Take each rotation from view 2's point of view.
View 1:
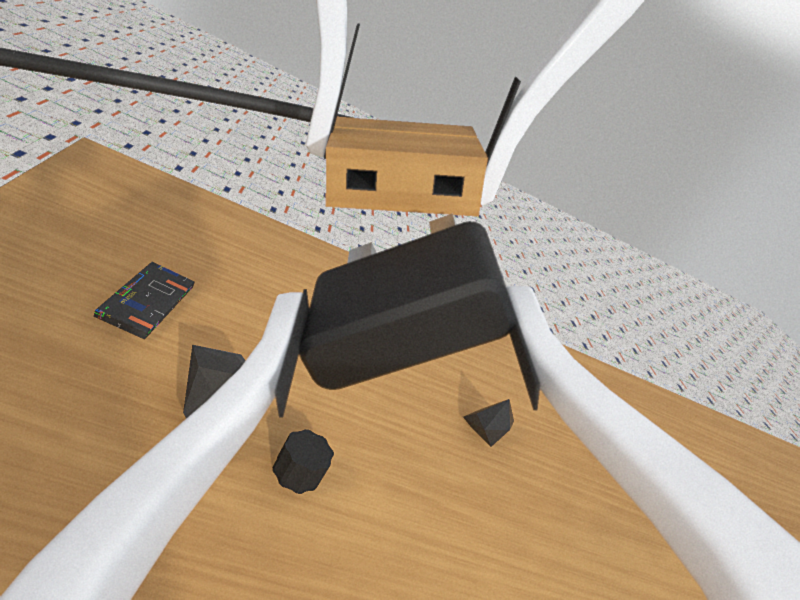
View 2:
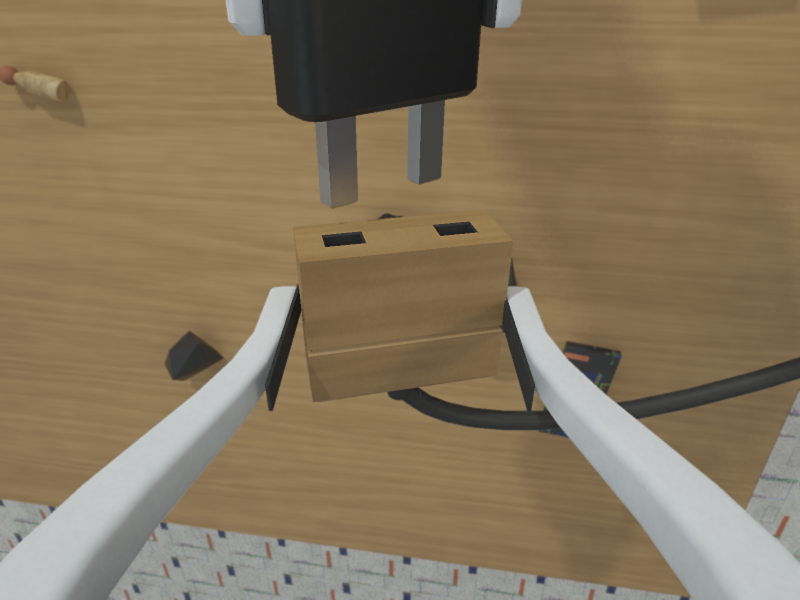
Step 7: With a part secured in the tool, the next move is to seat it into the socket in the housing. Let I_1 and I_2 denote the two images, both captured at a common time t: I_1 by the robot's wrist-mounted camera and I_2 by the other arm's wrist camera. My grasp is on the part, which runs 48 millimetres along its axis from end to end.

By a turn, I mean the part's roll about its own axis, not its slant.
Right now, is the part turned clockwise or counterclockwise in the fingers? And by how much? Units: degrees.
19° counterclockwise
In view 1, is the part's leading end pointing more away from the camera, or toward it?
away
